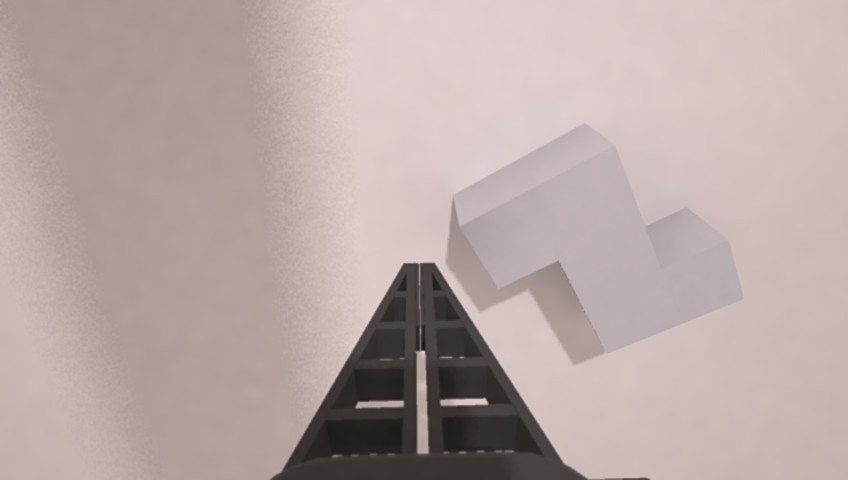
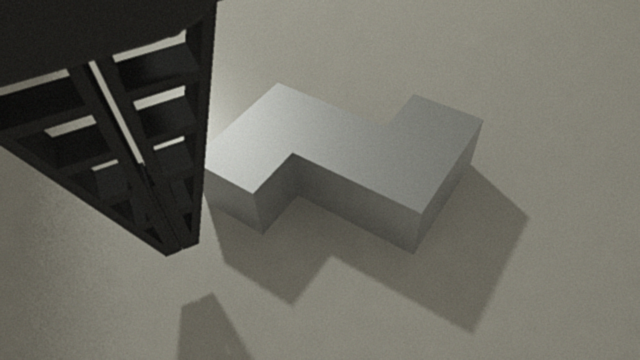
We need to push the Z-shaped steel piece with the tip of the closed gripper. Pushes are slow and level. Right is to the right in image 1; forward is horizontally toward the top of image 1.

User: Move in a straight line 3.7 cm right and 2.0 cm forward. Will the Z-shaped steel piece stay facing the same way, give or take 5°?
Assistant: No

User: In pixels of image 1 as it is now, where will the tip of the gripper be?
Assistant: [524, 227]

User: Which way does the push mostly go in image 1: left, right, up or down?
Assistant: right

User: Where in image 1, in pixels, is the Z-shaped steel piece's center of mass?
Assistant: [596, 246]

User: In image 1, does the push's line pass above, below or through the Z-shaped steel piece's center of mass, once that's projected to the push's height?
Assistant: Above it
